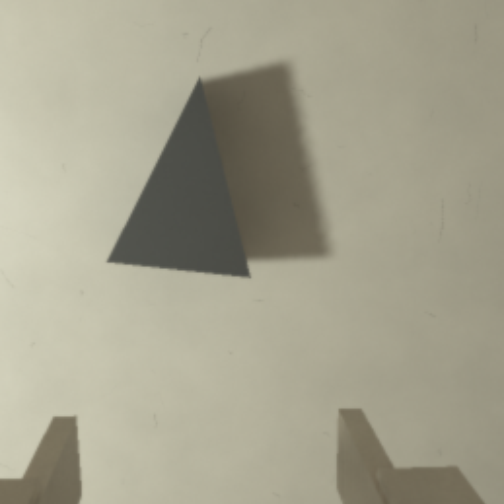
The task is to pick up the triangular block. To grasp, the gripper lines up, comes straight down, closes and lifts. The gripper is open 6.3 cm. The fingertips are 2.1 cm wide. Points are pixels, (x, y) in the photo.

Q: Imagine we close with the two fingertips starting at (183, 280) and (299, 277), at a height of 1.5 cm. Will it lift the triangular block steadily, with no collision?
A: No.
